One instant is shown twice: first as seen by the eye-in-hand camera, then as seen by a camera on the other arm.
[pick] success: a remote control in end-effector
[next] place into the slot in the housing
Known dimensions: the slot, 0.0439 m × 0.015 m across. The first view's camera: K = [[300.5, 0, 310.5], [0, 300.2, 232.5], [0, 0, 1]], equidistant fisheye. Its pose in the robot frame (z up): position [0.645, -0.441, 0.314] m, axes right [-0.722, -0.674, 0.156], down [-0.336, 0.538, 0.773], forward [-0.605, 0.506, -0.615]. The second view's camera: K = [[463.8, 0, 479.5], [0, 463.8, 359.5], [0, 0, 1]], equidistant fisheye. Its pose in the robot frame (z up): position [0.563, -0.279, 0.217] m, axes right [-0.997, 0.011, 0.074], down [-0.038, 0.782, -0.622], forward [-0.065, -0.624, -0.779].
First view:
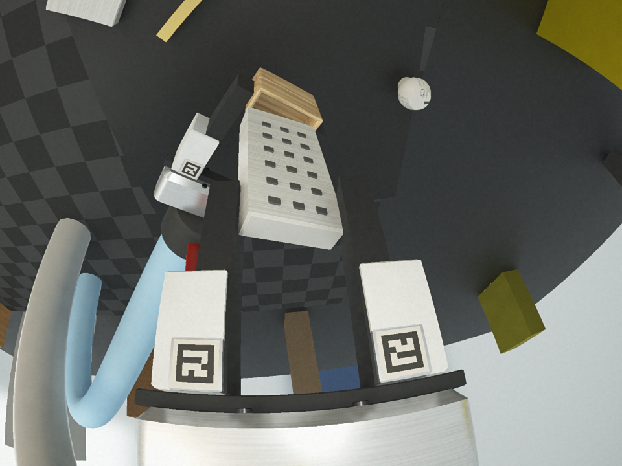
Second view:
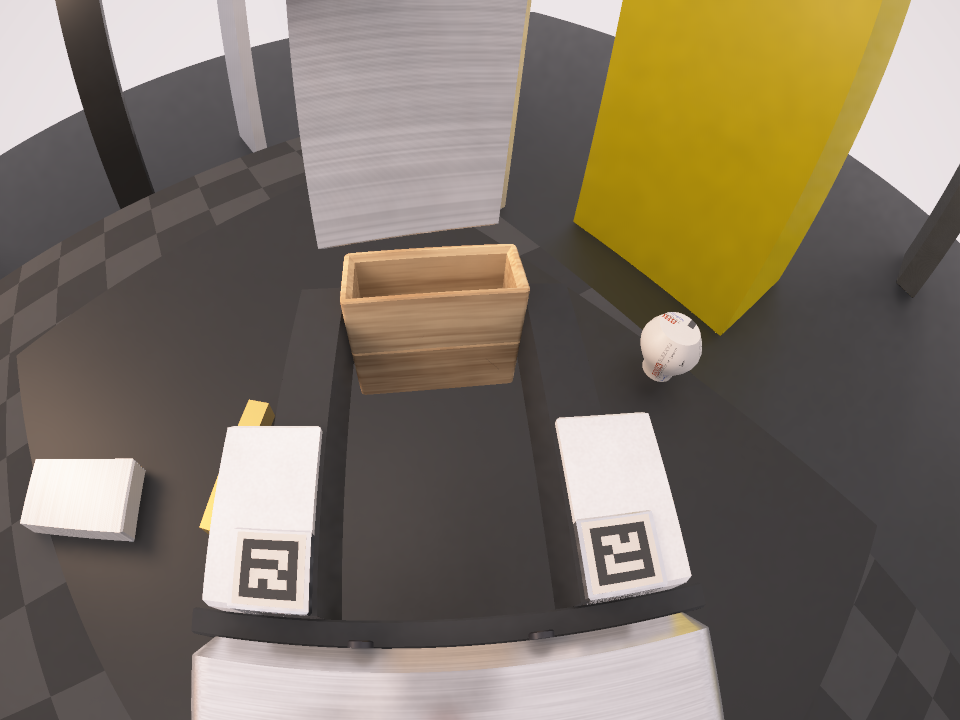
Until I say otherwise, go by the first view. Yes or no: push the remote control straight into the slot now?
No. Turn the remote control 9 deg clockwise, as seen from its tail end. Shift the remote control 0.0058 m right and 0.0037 m away from the camera. Then guide it straight in.
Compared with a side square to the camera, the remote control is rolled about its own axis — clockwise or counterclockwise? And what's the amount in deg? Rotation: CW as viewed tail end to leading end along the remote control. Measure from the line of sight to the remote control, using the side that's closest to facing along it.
Clockwise, 30 deg
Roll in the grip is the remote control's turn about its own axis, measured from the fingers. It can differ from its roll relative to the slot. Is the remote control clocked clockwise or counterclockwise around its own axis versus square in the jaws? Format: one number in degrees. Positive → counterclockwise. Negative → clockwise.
-25
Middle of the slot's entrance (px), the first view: (284, 116)
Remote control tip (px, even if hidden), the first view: (276, 125)
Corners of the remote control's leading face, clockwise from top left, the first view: (248, 108), (310, 126), (302, 141), (242, 124)
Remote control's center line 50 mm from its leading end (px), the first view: (285, 176)
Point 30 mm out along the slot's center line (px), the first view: (288, 139)
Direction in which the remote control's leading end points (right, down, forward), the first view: [-0.16, -0.77, 0.61]
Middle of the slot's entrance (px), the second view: (433, 269)
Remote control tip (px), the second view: (405, 221)
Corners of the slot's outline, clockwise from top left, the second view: (354, 258), (507, 249), (517, 283), (351, 294)
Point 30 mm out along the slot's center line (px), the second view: (432, 172)
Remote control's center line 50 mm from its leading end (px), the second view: (404, 15)
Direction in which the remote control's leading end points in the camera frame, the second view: [-0.08, 0.63, 0.78]
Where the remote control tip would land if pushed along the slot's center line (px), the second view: (408, 273)
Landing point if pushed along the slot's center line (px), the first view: (275, 112)
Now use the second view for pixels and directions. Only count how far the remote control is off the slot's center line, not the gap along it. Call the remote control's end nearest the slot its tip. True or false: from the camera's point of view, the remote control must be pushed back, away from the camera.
True
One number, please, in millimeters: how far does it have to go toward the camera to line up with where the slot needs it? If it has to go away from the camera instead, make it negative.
-1.0 mm
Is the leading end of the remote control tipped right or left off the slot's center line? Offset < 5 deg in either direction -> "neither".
neither
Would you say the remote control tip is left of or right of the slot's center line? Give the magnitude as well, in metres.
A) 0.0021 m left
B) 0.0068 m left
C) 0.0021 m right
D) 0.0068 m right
B
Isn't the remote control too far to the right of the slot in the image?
No
